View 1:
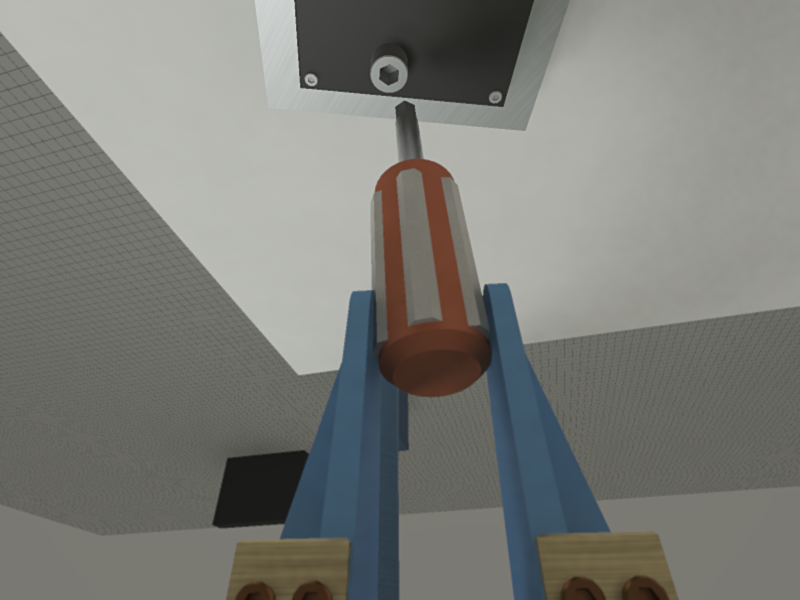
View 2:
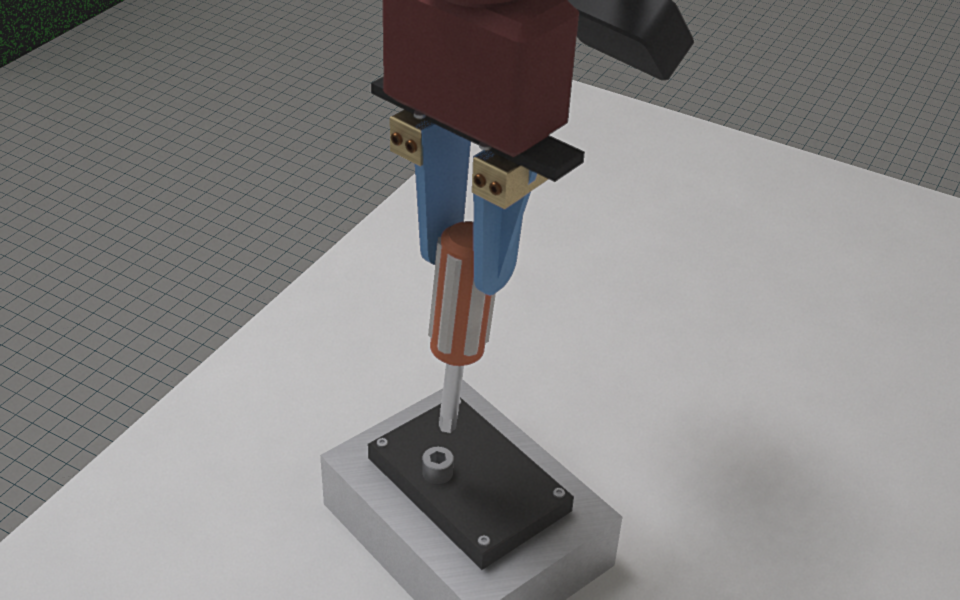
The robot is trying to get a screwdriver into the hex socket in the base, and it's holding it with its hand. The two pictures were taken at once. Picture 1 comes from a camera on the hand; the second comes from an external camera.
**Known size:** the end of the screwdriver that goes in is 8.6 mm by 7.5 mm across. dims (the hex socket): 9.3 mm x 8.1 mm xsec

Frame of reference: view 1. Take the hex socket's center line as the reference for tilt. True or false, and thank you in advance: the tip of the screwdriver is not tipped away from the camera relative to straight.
False
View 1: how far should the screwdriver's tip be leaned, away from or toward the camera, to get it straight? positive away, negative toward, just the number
-3°
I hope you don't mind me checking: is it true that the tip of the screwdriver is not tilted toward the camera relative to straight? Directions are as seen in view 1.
Yes
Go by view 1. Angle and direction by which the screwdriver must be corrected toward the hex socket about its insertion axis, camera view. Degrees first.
10° clockwise
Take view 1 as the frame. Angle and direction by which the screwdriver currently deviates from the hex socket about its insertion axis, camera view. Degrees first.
10° counterclockwise
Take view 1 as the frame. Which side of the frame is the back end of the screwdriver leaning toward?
Right
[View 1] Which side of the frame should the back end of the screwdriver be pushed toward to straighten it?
Left
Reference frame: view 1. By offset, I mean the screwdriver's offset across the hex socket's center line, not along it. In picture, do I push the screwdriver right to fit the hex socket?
No
